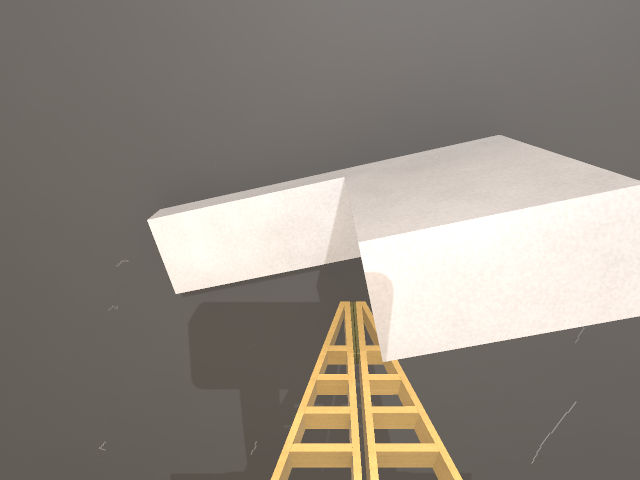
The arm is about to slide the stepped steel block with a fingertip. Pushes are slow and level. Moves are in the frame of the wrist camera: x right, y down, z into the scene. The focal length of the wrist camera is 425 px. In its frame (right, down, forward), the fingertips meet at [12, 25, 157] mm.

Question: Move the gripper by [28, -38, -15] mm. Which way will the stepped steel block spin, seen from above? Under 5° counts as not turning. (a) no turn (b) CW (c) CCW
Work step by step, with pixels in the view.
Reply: The push goes from [352, 307] to [437, 202].
In the view, it goes mostly up.
The center of mass is at [411, 225]. Projected to the push's height, it's at [398, 204].
The push's line passes right of the center of mass.
Pushing up, right of the center of mass, turns it counterclockwise.
Answer: c

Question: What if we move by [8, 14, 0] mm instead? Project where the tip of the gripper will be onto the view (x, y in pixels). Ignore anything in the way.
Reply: [375, 345]

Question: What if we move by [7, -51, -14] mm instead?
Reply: [375, 163]
